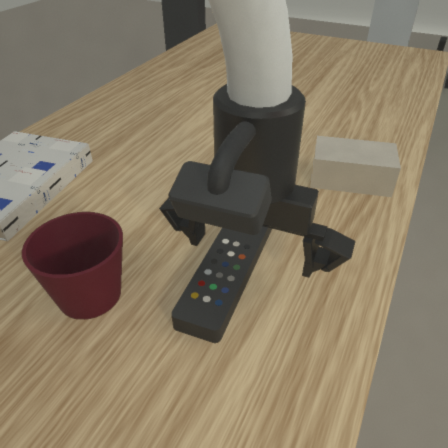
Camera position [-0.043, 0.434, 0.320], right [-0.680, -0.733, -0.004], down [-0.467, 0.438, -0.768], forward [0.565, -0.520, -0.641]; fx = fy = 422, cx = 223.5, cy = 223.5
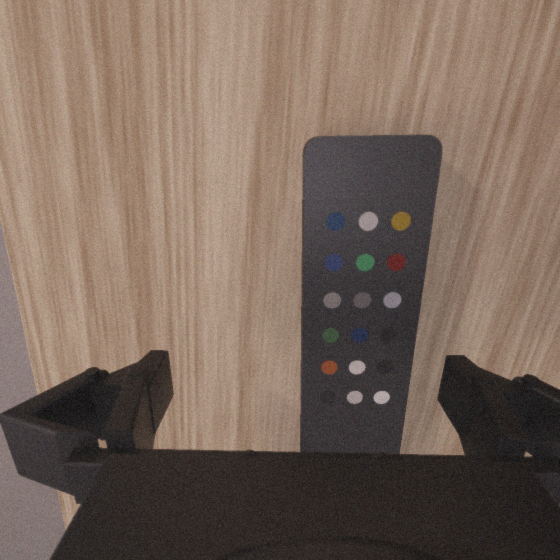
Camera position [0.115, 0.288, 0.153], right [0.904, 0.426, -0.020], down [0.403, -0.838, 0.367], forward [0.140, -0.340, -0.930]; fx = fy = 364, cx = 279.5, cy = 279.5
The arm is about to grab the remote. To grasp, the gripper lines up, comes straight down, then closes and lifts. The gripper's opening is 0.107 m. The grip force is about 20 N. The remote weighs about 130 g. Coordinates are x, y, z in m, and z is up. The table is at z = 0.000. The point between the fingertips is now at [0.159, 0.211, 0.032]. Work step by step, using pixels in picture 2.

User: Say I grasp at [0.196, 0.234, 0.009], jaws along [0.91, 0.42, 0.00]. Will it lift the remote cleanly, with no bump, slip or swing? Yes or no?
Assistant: Open fingertips: [280, 333] and [520, 336]
Their height above the table: 0.009 m
Way in: clear.
The fingers overlap it by 0.010 m from their tips.
Width at the pads: 0.047 m
Once gripped, the pads press on it head-on.
Weight: about 130 g
Center of mass: [353, 347], 0.006 m horizontally from the middle of where it's gripped
The pads can hold that.
Answer: Yes
